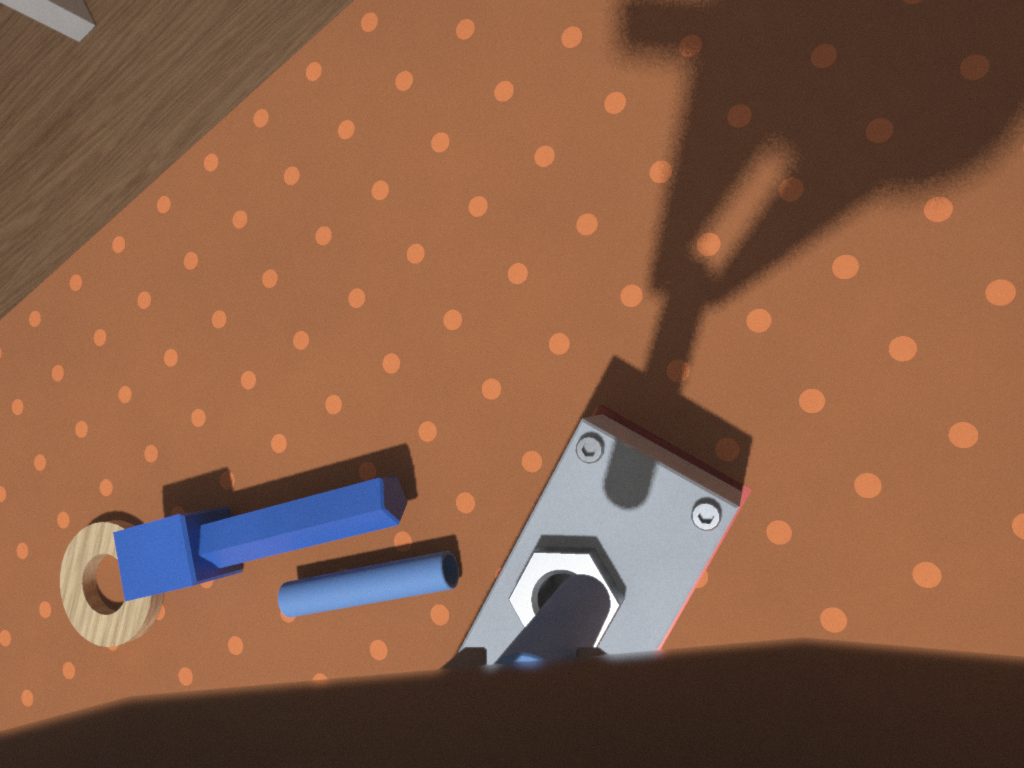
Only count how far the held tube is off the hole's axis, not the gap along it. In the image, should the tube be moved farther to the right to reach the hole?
No
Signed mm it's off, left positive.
-11.2 mm
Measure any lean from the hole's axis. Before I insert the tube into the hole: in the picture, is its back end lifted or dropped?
Lifted
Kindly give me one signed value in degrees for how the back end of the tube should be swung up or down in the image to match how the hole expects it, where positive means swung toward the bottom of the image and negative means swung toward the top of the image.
+3°
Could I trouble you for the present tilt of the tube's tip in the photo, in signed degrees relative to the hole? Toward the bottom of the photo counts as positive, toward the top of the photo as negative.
+3°
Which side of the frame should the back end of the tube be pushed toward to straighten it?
Left
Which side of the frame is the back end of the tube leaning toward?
Right
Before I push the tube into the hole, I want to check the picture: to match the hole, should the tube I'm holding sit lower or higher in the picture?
lower
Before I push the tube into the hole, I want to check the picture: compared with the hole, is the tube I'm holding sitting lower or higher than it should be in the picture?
higher
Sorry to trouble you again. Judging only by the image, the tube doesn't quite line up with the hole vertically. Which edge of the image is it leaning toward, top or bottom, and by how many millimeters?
Top, 8.5 mm
